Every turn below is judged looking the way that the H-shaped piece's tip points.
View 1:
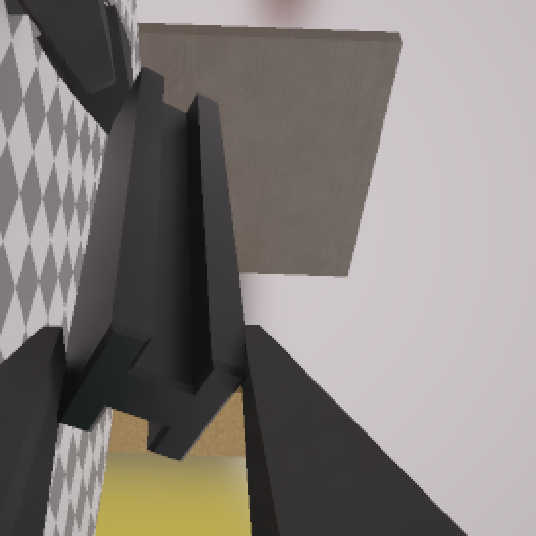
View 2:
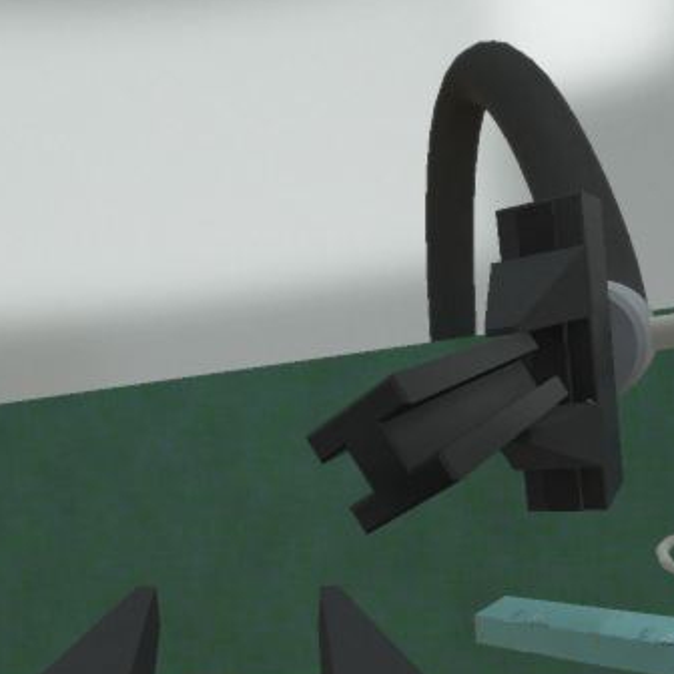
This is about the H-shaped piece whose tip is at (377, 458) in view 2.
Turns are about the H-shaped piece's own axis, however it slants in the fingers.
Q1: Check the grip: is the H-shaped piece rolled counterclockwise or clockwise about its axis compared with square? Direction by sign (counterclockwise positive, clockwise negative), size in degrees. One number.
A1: -26.7

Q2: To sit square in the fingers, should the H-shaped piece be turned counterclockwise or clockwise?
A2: counterclockwise

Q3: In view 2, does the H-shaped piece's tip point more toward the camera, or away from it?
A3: toward
